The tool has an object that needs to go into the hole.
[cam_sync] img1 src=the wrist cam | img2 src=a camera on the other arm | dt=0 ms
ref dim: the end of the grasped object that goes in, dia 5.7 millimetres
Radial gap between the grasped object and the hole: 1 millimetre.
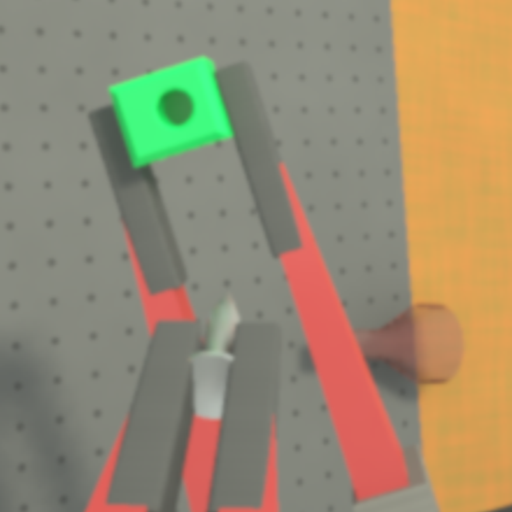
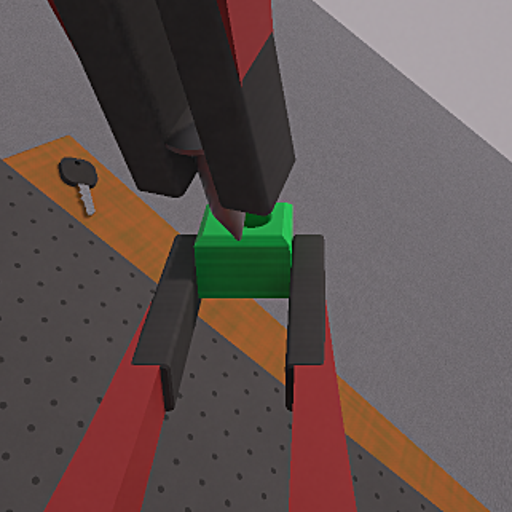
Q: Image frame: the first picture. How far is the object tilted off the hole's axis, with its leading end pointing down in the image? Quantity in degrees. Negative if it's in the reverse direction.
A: -21

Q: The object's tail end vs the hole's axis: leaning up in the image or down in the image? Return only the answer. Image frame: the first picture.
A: down

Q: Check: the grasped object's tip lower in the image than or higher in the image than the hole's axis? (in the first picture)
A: lower

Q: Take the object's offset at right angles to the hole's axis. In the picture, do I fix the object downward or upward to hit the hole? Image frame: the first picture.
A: Fix it upward in the picture.
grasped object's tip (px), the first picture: (228, 294)
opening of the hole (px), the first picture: (174, 108)
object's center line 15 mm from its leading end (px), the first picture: (220, 340)
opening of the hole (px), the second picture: (252, 217)
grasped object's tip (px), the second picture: (239, 238)
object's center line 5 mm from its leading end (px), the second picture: (233, 220)
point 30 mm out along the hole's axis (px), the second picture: (247, 97)
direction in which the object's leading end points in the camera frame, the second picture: [0.10, 0.73, 0.67]
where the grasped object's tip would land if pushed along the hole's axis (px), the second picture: (244, 331)
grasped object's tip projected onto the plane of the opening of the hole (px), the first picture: (238, 276)
